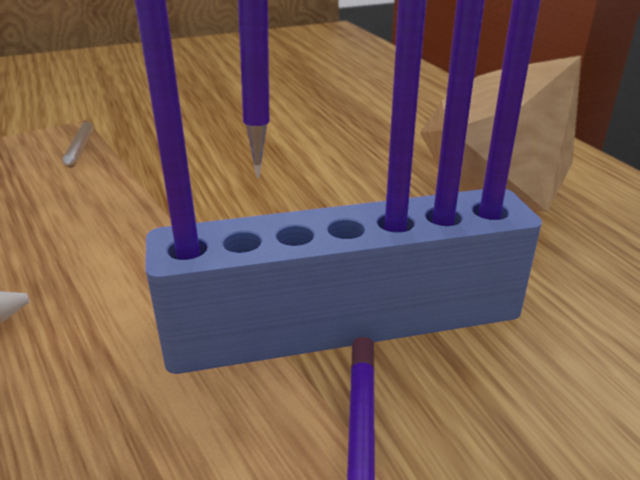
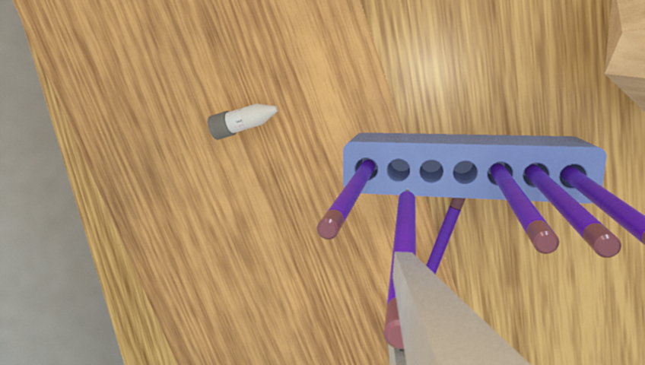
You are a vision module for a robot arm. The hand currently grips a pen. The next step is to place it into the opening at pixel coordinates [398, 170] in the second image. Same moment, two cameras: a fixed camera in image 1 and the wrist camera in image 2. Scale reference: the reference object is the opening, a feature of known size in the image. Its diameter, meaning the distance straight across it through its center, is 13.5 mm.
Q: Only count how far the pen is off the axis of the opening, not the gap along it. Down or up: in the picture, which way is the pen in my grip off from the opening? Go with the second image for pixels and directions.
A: down

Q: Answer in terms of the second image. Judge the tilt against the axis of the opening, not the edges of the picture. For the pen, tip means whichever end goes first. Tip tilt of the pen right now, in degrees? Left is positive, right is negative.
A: +2°

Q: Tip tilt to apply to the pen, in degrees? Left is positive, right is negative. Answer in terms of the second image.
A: -2°

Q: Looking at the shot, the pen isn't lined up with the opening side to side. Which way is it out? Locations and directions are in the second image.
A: Right
